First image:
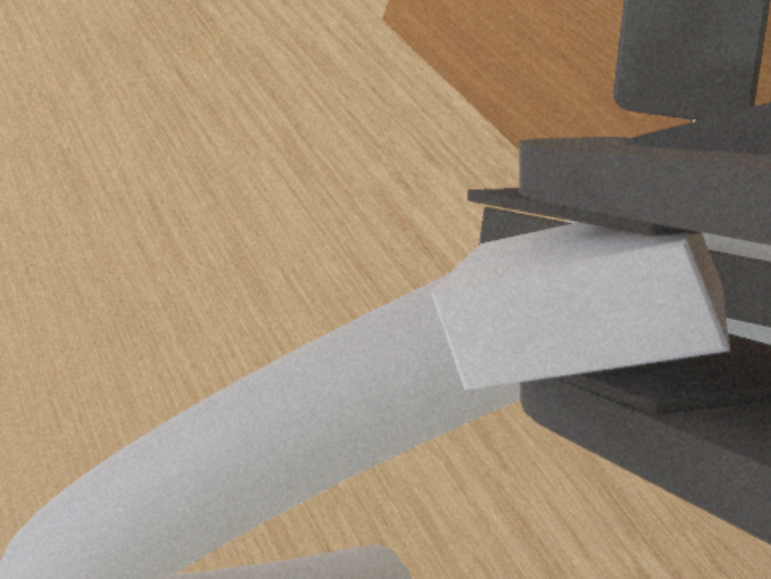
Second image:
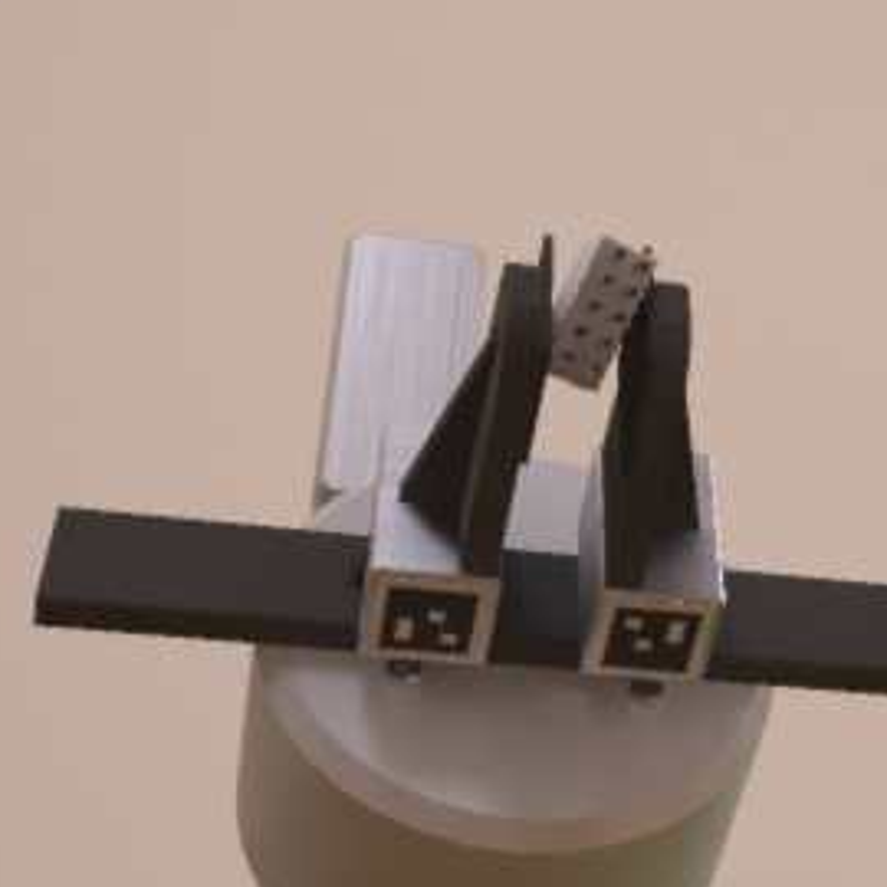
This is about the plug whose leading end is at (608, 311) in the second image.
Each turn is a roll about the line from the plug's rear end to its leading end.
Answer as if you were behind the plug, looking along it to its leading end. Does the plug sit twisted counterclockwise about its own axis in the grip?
Yes
